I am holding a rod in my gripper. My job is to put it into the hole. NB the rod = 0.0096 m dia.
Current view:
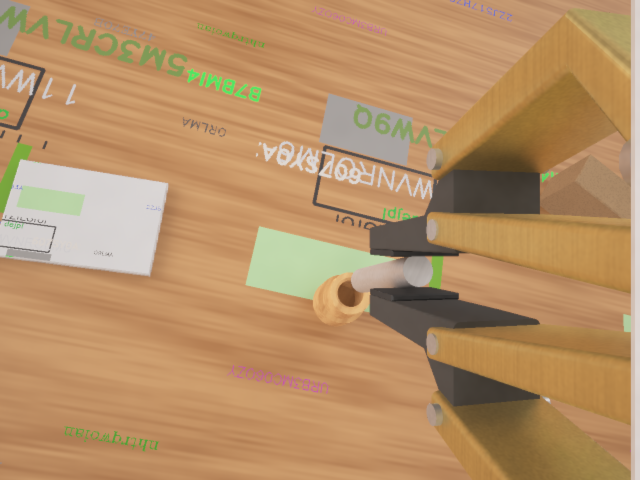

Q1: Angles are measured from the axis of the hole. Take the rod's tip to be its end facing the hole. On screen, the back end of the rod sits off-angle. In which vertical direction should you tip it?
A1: Up
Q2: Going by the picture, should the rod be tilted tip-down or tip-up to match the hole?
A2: tip-down
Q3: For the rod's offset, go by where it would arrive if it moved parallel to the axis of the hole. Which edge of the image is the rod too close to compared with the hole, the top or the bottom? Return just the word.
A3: top
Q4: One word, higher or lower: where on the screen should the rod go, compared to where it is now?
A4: lower
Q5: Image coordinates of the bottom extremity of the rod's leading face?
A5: (362, 292)
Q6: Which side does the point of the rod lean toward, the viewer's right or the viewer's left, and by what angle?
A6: The viewer's left, 2°
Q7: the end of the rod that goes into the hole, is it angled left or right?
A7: left
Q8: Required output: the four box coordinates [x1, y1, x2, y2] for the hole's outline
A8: [338, 280, 364, 306]
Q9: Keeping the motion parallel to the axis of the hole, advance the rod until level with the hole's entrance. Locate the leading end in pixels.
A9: (348, 289)
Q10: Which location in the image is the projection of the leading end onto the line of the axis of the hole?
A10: (365, 284)
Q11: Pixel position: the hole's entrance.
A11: (351, 293)
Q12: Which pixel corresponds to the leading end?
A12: (362, 280)
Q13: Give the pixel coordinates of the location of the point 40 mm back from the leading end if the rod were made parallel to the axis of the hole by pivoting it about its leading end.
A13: (401, 255)
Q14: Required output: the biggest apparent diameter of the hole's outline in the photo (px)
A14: 27 px
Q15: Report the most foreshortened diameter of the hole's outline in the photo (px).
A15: 25 px
